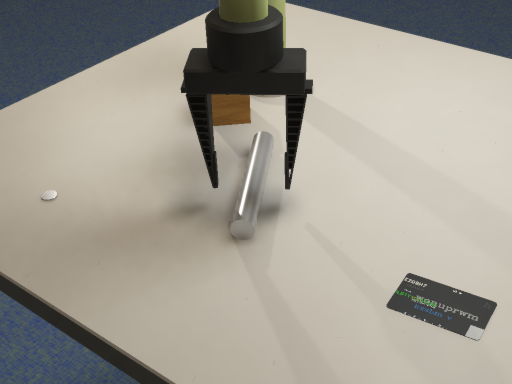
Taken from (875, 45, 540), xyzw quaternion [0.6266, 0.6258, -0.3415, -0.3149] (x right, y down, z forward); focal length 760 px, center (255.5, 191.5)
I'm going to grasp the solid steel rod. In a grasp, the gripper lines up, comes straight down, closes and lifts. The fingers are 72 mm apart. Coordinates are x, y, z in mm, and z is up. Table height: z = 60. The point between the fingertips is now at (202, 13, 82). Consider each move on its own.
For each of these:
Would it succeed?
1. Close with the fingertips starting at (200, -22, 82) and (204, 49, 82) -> No
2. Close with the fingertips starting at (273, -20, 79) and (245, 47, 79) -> No
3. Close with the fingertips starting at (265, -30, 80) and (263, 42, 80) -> No
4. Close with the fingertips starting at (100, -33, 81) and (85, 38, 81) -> No
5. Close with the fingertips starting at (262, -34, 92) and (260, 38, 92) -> No
